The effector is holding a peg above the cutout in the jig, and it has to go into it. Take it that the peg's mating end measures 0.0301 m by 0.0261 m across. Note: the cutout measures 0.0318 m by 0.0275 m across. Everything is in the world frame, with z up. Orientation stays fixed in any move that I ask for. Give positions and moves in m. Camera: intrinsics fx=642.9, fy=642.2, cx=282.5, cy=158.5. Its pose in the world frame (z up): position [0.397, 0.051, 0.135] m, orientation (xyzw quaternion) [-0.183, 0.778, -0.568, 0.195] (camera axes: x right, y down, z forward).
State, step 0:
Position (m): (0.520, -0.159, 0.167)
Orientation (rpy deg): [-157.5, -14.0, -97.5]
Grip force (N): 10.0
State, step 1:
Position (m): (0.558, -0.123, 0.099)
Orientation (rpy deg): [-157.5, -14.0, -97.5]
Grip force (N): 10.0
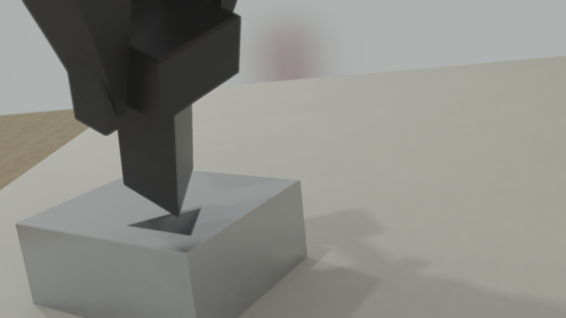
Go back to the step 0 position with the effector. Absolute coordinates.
(0.520, -0.159, 0.167)

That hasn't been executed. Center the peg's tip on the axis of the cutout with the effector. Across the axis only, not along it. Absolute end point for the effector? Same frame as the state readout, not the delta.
(0.556, -0.123, 0.099)
